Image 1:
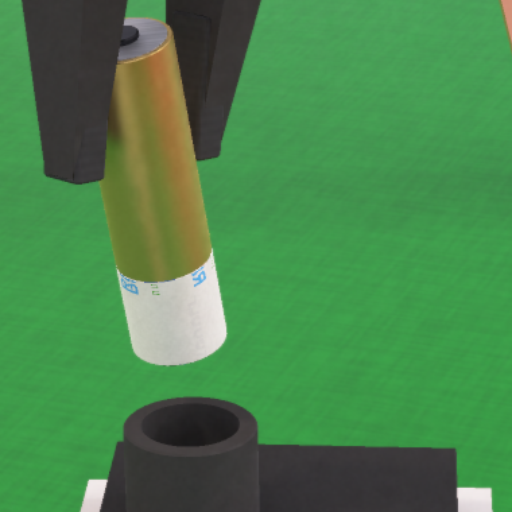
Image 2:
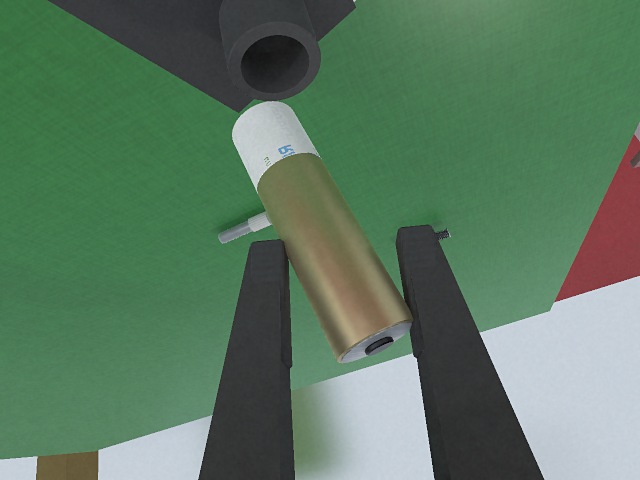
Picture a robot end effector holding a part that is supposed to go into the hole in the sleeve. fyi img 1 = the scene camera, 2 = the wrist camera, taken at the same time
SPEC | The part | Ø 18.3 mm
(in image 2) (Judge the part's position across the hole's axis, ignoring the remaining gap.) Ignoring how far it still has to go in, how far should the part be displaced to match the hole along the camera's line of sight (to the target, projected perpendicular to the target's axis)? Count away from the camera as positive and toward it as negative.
-8.0 mm

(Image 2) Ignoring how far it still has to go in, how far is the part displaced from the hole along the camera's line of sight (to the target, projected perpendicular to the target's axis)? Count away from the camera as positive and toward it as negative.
+8.0 mm

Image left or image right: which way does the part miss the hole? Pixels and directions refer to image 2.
Image left

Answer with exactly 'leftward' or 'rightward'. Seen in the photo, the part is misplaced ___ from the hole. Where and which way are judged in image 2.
leftward

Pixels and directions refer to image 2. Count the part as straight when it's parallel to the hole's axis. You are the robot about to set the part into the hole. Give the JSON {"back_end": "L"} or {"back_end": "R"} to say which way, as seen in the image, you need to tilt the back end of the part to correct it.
{"back_end": "L"}
